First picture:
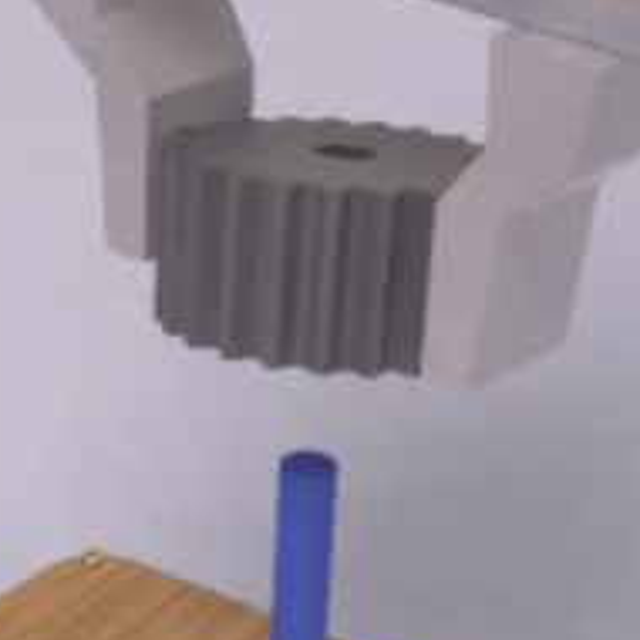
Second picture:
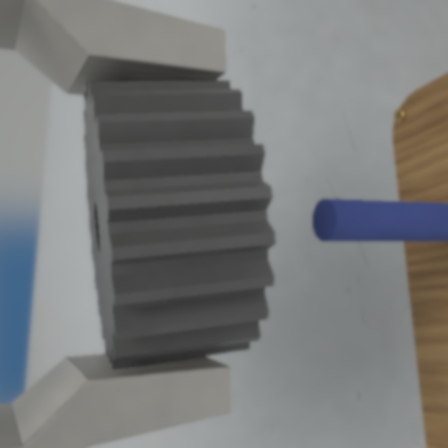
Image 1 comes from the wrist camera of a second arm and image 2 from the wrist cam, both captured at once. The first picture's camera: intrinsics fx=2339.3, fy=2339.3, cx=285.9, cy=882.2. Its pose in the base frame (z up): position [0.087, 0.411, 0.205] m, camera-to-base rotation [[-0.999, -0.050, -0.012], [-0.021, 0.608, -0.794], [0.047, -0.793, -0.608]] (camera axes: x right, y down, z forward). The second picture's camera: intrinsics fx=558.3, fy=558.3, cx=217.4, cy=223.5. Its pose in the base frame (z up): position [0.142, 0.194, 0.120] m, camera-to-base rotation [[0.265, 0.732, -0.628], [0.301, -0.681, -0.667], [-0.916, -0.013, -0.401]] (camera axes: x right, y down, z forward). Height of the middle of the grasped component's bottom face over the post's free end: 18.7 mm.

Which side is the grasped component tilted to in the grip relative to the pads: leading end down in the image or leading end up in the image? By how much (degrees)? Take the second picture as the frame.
5° up
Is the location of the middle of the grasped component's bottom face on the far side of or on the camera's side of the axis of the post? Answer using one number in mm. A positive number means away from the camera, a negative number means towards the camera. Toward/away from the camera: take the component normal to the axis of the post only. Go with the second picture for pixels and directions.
2.4
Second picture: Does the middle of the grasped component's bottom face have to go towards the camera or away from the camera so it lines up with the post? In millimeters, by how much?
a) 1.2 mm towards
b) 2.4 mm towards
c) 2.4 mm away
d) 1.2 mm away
b
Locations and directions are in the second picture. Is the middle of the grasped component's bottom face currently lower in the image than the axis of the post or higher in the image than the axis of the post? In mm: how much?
0.4 mm higher
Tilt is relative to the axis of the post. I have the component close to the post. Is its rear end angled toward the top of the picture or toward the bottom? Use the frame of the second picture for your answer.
Bottom
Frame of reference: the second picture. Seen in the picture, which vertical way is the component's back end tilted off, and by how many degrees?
Down, 6°
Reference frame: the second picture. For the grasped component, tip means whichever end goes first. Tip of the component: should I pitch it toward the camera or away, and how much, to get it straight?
Away, 7°
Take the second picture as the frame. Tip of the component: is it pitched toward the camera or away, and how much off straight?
Toward, 7°
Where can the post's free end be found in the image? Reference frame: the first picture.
[308, 463]
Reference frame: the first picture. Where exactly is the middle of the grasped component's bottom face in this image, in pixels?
[331, 326]
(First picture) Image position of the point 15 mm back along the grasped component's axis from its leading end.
[341, 207]
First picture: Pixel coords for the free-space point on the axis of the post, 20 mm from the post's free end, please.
[316, 321]
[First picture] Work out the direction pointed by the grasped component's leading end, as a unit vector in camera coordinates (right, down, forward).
[-0.07, 0.88, 0.47]
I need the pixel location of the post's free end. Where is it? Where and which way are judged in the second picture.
[324, 220]
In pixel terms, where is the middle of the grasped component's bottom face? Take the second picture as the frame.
[224, 216]
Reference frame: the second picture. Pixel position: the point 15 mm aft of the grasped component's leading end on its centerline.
[138, 223]
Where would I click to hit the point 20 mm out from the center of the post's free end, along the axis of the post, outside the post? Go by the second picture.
[223, 218]
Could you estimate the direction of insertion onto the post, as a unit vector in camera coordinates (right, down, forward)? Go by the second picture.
[0.92, 0.01, 0.40]
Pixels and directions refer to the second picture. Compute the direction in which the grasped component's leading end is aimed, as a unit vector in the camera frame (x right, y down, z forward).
[0.96, -0.08, 0.28]
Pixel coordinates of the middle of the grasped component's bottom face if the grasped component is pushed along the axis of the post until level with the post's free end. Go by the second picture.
[316, 218]
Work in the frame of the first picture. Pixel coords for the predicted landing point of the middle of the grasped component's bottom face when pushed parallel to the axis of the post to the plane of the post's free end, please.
[323, 459]
